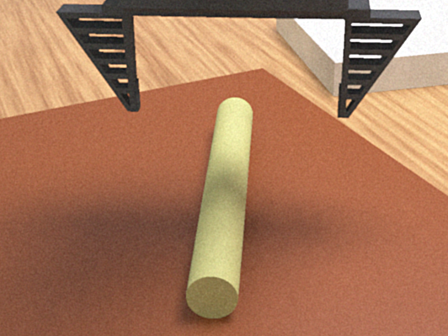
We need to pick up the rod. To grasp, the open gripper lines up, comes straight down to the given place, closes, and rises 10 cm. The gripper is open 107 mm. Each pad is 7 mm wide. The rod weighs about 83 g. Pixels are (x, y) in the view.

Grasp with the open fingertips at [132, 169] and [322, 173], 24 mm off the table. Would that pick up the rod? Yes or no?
No
